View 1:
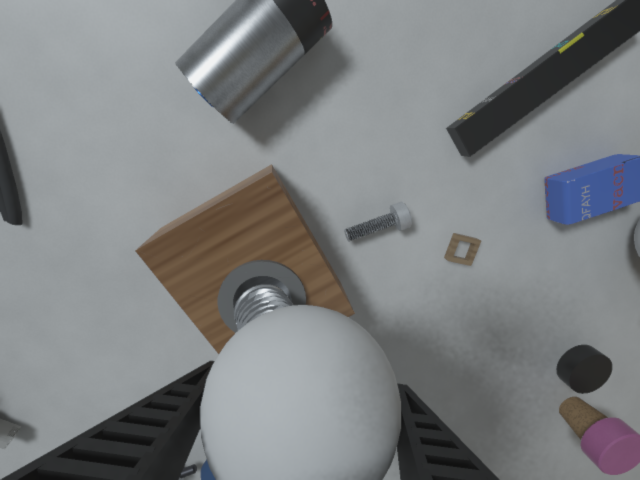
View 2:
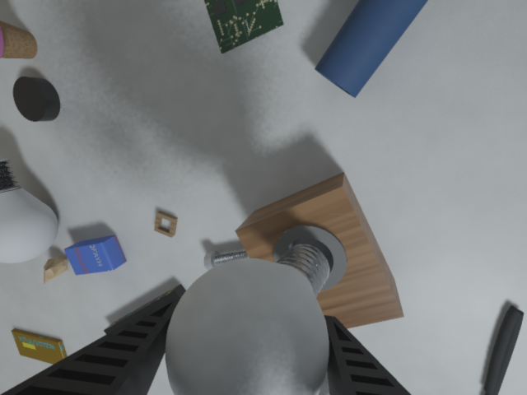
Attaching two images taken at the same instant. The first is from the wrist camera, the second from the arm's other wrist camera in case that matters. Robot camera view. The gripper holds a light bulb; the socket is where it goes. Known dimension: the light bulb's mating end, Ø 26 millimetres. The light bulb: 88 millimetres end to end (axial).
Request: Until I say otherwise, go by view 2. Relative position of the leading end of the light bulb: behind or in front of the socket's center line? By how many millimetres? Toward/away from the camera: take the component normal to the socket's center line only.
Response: 0 mm
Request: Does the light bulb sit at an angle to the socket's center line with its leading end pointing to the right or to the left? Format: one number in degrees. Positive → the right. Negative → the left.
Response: +12.6
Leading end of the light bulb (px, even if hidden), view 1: (262, 309)
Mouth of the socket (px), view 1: (262, 302)
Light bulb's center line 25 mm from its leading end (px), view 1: (275, 339)
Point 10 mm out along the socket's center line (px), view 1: (262, 313)
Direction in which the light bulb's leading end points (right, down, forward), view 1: [-0.35, -0.29, 0.89]
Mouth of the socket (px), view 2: (308, 259)
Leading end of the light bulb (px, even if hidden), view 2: (307, 264)
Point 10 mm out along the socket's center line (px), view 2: (306, 269)
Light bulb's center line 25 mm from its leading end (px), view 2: (288, 289)
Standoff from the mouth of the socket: 6 mm
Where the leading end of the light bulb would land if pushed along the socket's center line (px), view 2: (308, 259)
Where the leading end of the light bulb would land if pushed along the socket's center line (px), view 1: (262, 302)
